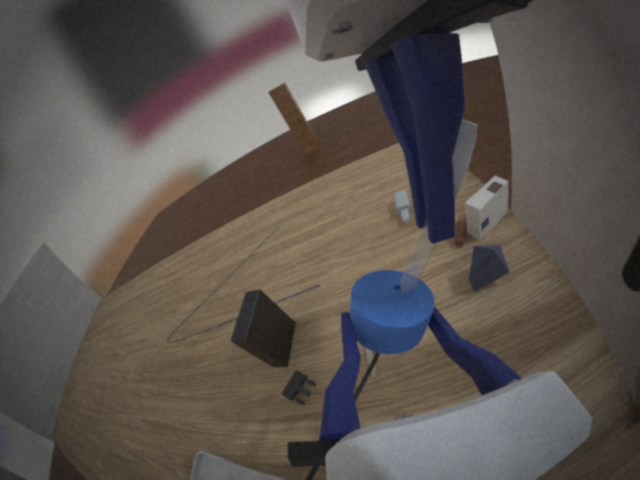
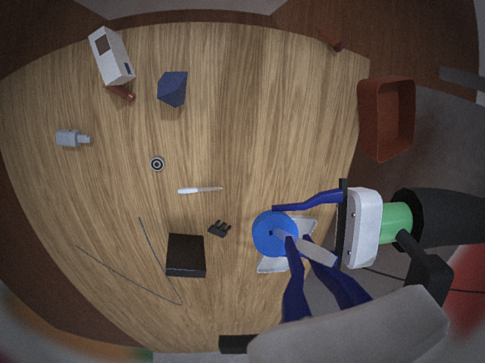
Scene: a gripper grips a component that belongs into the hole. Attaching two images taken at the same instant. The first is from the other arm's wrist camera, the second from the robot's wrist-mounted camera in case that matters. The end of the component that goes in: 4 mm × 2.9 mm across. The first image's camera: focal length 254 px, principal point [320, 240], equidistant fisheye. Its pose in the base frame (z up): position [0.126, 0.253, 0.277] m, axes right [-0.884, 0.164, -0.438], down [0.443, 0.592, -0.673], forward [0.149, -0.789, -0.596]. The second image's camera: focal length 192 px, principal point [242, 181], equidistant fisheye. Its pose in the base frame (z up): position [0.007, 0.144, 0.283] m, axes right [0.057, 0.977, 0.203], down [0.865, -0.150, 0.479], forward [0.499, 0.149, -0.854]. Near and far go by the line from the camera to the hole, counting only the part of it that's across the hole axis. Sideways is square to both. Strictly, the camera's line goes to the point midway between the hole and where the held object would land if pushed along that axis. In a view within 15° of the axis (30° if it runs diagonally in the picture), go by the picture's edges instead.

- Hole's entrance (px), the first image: [398, 287]
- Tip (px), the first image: [404, 291]
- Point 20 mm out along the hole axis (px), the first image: [404, 251]
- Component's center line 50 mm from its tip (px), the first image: [445, 194]
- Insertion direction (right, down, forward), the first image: [0.03, 0.87, 0.49]
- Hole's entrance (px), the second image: [270, 233]
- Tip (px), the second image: [275, 231]
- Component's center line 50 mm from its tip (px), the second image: [304, 247]
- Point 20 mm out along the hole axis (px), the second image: [275, 242]
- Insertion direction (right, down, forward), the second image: [-0.03, -0.07, 1.00]
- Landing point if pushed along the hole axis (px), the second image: [275, 230]
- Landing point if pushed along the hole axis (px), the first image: [404, 292]

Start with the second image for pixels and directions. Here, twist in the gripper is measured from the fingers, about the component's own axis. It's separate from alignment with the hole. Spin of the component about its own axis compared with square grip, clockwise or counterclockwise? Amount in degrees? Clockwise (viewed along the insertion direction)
Unclear from this view: somewhere between 52 degrees clockwise and 17 degrees clockwise. A closer look or another angle would help.

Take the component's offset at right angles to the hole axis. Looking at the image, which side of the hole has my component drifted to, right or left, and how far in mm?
Right, 4.0 mm

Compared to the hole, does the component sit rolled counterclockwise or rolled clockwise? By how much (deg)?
Unclear from this view: probably between 60 degrees clockwise and 25 degrees clockwise. A closer look or another angle would help.

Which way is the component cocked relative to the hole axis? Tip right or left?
Left

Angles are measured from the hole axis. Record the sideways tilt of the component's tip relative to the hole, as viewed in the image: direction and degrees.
Left, 11°

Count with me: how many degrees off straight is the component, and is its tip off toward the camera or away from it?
2 degrees, away from the camera.

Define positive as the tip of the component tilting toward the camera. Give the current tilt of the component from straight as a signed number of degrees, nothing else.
-2
